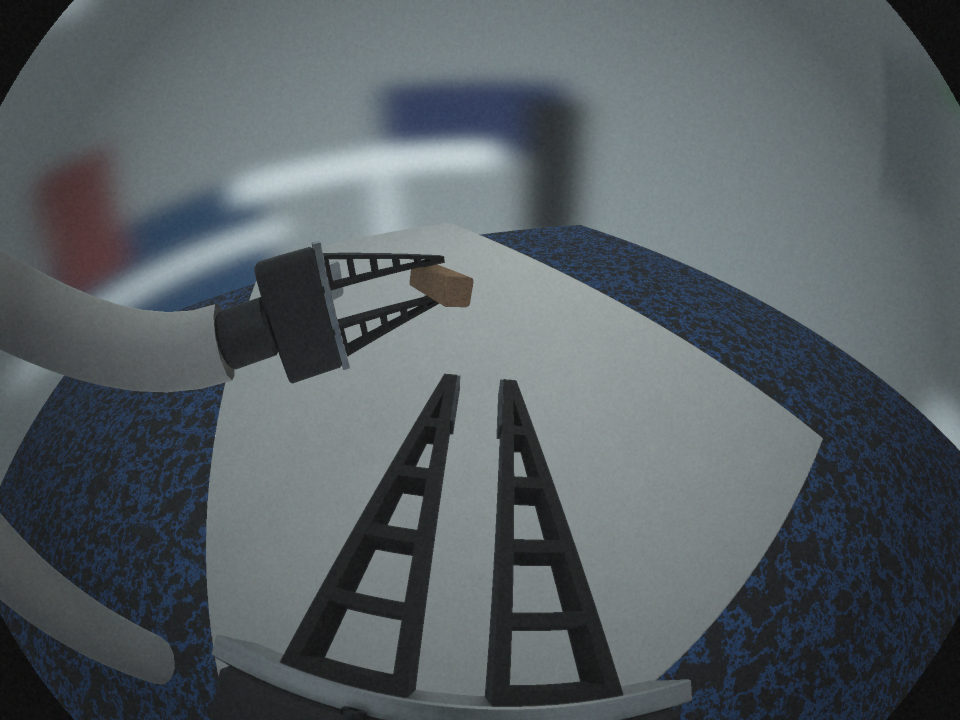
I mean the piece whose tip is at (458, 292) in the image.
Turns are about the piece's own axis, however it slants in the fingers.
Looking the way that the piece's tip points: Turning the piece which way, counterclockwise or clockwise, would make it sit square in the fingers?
clockwise
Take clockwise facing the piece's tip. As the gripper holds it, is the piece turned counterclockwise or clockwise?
clockwise
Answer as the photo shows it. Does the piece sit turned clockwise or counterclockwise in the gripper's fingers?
clockwise
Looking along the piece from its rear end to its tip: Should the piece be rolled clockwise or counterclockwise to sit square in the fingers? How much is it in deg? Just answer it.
15 degrees clockwise
